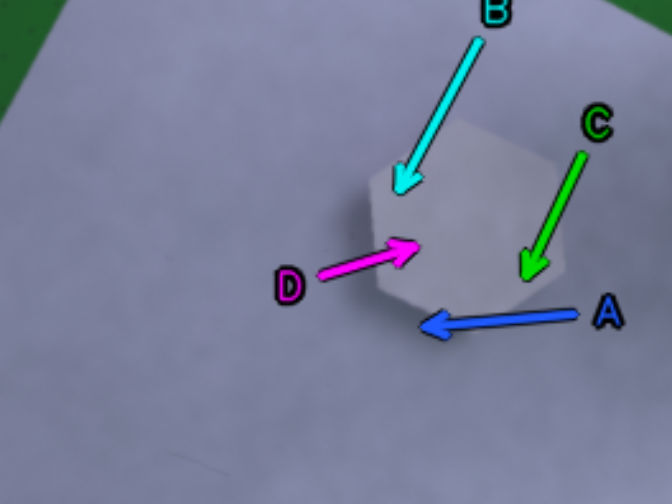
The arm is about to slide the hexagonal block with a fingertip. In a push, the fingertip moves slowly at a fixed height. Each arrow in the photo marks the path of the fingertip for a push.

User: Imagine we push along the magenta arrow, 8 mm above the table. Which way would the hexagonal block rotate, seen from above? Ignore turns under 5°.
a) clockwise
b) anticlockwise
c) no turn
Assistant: c
